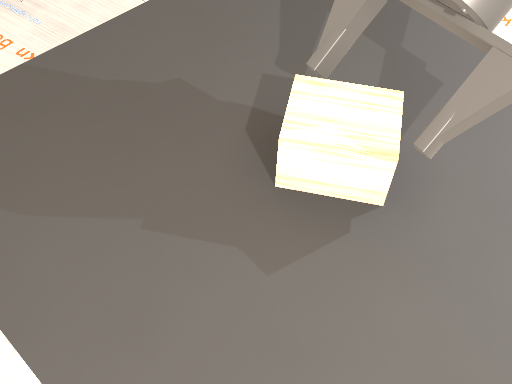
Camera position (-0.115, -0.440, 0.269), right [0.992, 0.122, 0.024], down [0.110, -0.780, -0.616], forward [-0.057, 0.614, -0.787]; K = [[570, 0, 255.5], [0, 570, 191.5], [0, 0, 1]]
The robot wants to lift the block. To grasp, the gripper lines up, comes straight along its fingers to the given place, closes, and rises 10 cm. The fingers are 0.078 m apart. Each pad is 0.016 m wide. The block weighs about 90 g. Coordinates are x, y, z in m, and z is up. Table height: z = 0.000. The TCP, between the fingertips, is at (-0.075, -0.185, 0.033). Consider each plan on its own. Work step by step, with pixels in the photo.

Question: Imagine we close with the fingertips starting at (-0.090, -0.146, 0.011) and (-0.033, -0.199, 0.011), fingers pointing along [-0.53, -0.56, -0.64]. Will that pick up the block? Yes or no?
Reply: Open fingertips: (338, 91) and (428, 160)
Their height above the table: 0.011 m
Way in: clear.
The fingers overlap it by 0.010 m from their tips.
They meet a corner or a slope.
That's too steep for friction to hold.
Answer: No

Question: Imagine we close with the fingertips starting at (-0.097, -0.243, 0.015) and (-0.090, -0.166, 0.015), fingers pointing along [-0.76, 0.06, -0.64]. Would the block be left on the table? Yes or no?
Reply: Open fingertips: (321, 201) and (337, 107)
Their height above the table: 0.015 m
Way in: clear.
The fingers overlap it by 0.046 m from their tips.
Width at the pads: 0.054 m
Once gripped, the pads press on it head-on.
Weight: about 90 g
Center of mass: (338, 139)
The pads can hold that.
Answer: No

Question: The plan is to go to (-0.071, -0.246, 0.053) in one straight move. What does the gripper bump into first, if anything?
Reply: Path of the gripper's tip: (365, 109) to (379, 165)
Height above the table: 0.033 m to 0.053 m
After 0.010 m, a finger hits the block at (315, 77).
Answer: The block

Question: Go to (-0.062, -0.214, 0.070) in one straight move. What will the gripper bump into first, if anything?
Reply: Path of the gripper's tip: (365, 109) to (403, 98)
Height above the table: 0.033 m to 0.070 m
Nothing is in the way.
Answer: Nothing

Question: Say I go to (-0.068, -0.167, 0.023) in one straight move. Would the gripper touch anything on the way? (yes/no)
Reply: Path of the gripper's tip: (365, 109) to (374, 102)
Height above the table: 0.033 m to 0.023 m
Nothing is in the way.
Answer: no
